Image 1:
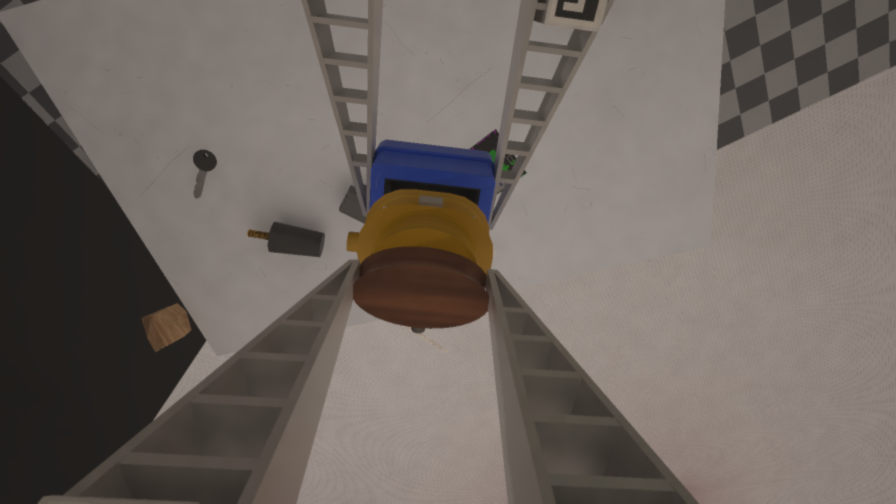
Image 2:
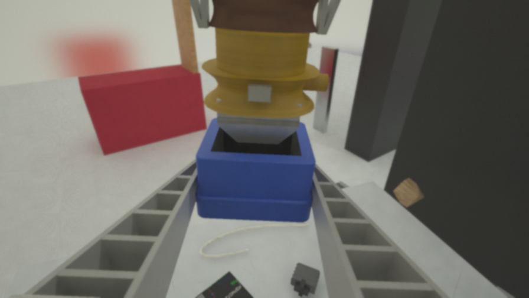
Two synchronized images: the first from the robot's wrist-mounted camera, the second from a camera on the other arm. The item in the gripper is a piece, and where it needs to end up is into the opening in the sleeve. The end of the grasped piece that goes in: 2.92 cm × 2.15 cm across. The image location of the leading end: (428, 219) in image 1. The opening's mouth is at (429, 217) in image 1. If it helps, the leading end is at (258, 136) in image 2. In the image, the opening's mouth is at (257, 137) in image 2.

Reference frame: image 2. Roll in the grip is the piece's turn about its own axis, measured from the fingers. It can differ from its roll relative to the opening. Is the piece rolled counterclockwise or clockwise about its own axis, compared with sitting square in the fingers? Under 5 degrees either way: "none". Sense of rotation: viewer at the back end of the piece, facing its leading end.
none
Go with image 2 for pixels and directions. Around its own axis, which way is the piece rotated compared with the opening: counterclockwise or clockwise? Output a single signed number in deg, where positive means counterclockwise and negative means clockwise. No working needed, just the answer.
0
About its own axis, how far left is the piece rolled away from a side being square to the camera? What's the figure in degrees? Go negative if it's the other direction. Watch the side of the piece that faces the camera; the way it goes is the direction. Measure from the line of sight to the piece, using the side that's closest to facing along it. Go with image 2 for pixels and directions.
1
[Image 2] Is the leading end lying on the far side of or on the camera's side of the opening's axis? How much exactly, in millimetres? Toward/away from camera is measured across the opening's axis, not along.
far side, 0.6 mm
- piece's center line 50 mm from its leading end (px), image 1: (421, 296)
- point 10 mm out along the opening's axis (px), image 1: (428, 229)
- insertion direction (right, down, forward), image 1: [0.00, -0.47, 0.88]
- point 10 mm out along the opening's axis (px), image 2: (258, 114)
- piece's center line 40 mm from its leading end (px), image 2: (262, 30)
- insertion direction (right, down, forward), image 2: [-0.05, 0.86, 0.51]
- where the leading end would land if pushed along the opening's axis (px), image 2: (258, 136)
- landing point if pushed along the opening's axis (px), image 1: (428, 218)
